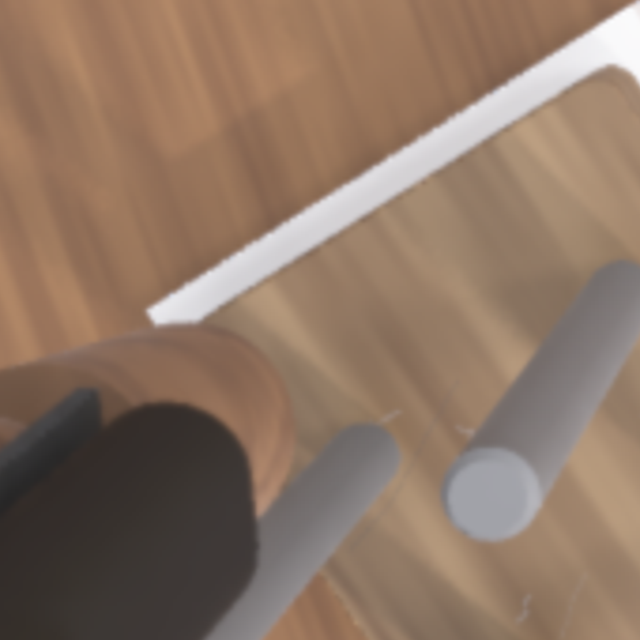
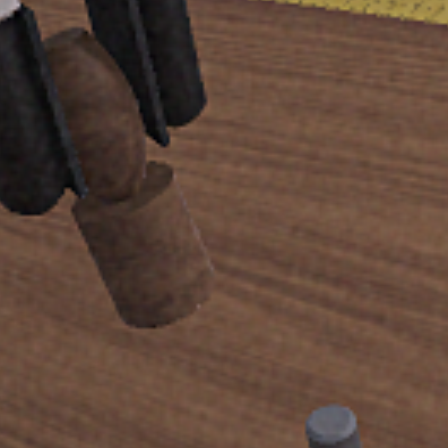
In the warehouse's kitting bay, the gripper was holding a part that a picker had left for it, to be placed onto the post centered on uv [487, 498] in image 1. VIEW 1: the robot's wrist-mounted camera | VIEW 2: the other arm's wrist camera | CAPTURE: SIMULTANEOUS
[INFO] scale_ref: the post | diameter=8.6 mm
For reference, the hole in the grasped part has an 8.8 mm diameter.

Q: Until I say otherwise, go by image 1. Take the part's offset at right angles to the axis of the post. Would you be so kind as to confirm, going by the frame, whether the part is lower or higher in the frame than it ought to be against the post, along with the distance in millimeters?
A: Higher, 16 mm

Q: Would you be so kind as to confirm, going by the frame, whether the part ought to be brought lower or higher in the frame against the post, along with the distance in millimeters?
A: Lower, 16 mm

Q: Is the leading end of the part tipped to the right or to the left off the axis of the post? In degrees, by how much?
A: right, 3.1°

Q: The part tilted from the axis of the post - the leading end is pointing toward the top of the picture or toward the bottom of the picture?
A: down
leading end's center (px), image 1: (184, 433)
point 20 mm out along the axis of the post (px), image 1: (418, 602)
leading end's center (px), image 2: (168, 296)
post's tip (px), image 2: (329, 420)
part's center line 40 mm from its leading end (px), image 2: (69, 60)
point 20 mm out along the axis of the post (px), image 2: (310, 328)
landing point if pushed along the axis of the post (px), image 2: (205, 420)
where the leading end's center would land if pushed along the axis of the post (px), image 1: (317, 320)

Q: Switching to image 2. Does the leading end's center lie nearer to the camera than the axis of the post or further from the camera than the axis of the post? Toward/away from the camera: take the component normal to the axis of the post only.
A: further

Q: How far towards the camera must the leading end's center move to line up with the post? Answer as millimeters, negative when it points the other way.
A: 7
